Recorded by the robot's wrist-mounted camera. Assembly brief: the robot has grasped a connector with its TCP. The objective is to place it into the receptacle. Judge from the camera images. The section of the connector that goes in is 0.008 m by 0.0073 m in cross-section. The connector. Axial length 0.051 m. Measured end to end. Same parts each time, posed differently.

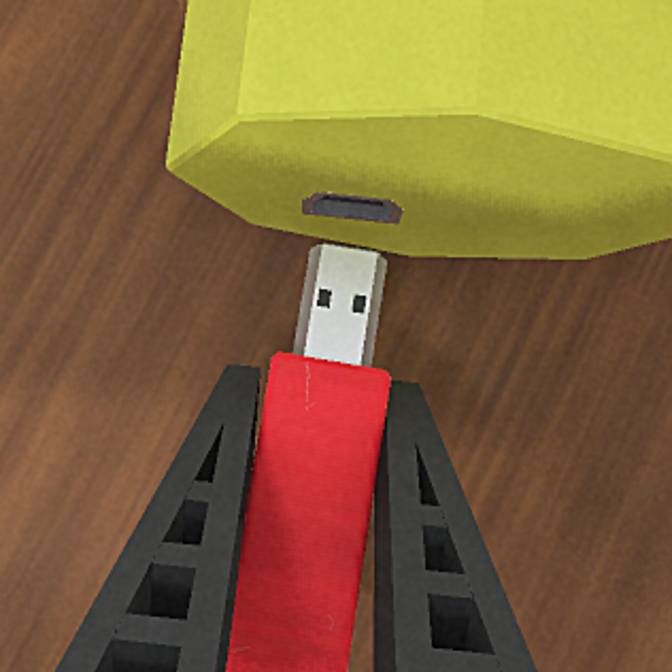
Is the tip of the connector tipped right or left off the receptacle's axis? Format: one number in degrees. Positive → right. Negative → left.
+3.3
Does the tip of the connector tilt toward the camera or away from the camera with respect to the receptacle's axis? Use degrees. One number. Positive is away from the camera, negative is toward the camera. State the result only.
+0.4

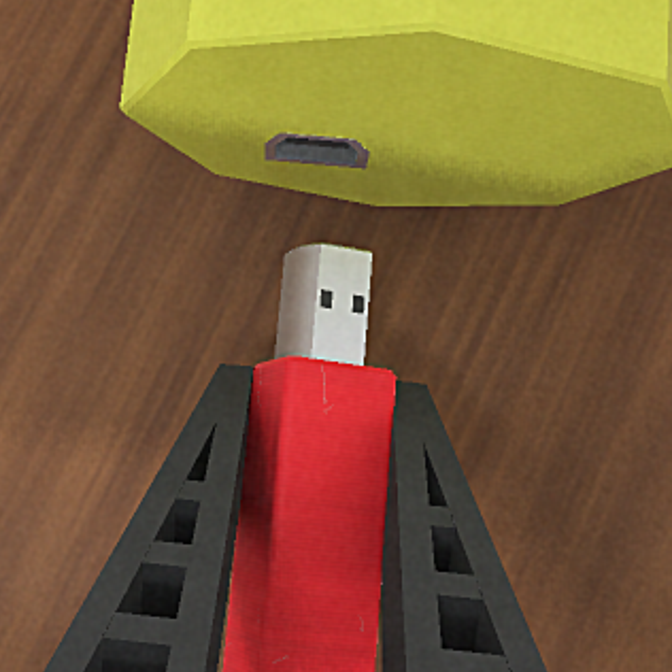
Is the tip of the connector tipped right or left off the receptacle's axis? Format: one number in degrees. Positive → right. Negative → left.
0.0
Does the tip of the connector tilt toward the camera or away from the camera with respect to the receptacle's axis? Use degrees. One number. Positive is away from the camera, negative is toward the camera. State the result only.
0.0

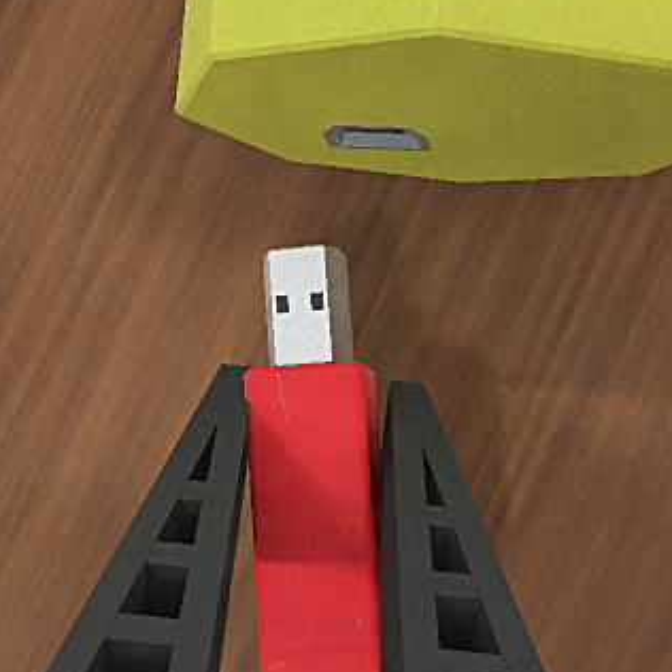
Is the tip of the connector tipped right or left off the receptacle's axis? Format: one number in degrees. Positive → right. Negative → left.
-8.4
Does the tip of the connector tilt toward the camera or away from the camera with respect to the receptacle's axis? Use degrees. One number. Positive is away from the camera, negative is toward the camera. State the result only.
+1.5

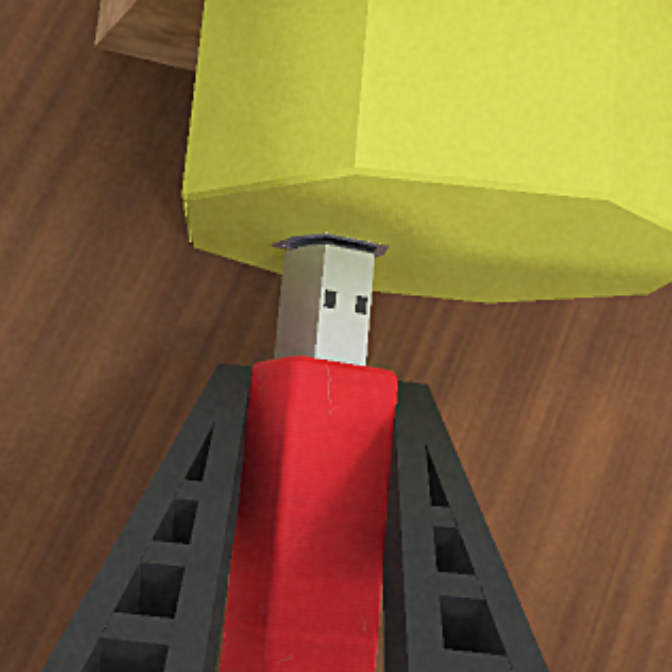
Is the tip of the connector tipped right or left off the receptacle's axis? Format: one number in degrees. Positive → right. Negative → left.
+0.1
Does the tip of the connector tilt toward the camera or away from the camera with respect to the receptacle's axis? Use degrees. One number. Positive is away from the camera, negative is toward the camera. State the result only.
+0.1

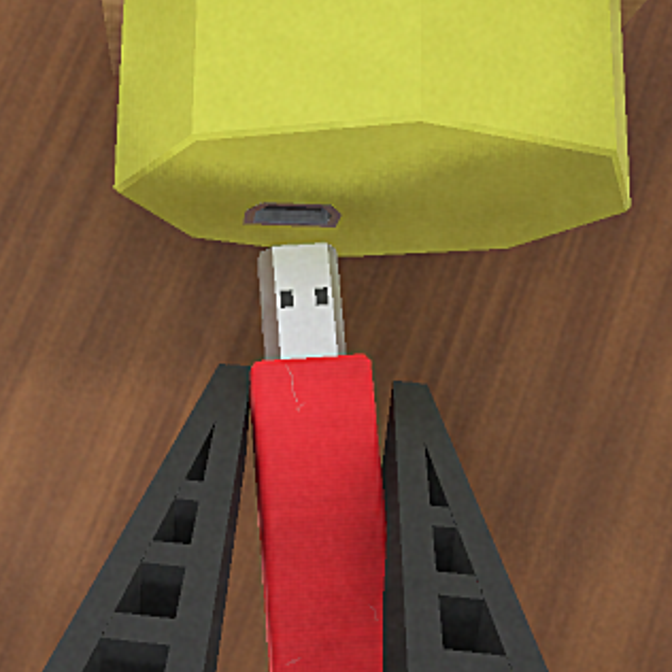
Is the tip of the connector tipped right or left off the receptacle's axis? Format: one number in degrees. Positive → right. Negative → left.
-5.6
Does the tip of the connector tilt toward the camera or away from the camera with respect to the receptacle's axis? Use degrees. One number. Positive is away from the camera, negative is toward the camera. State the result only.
+0.7

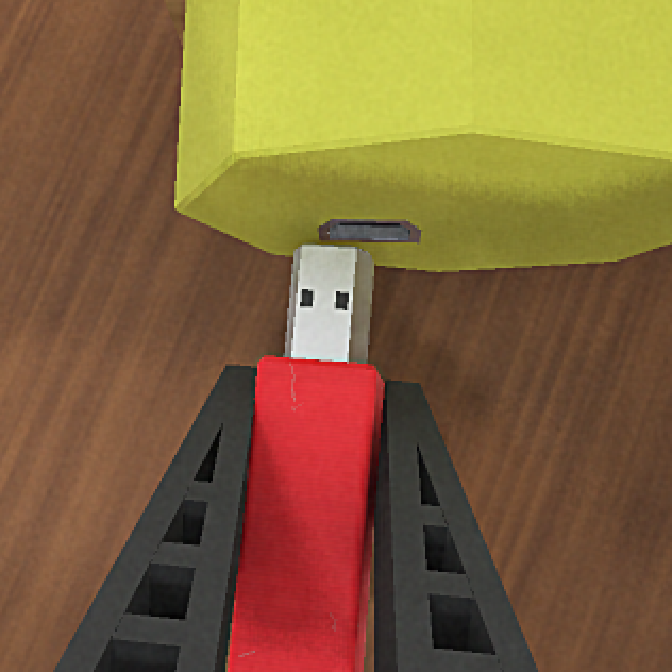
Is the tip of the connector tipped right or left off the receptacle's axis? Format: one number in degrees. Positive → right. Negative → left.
+3.4

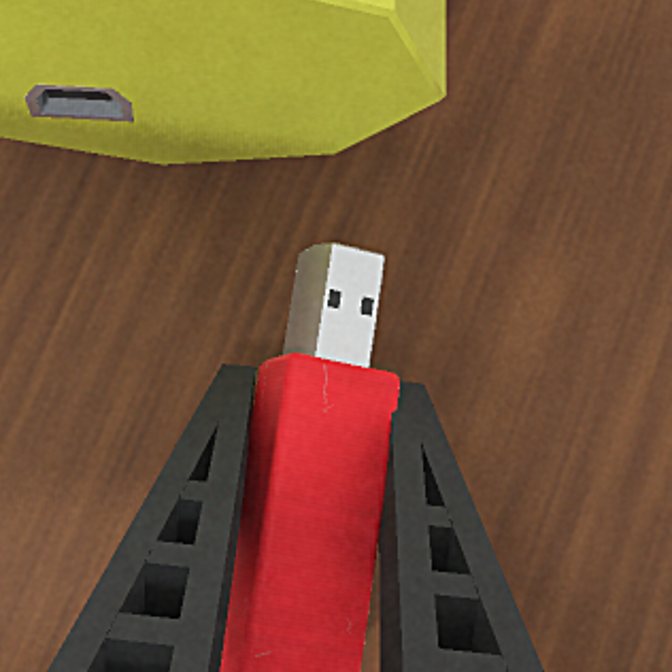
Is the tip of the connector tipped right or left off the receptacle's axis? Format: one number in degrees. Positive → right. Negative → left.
+7.0

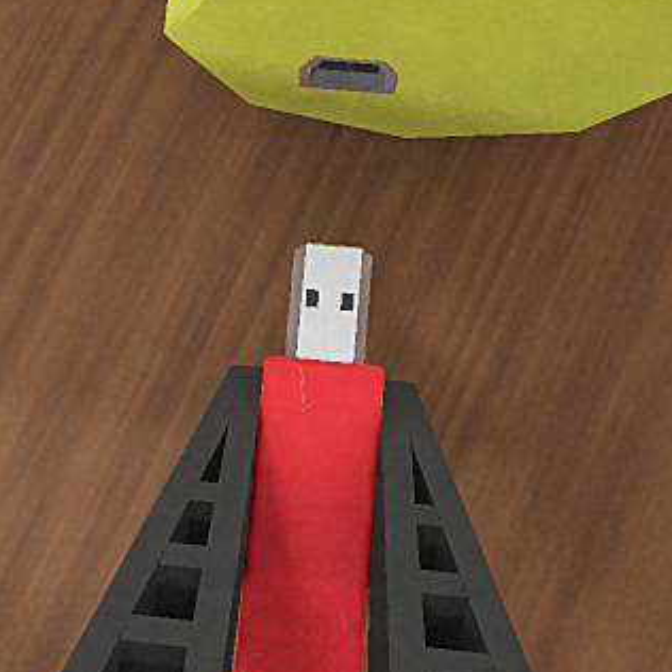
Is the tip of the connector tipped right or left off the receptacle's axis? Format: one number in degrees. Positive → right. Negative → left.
0.0
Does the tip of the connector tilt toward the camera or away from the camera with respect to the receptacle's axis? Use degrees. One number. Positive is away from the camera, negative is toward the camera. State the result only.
0.0
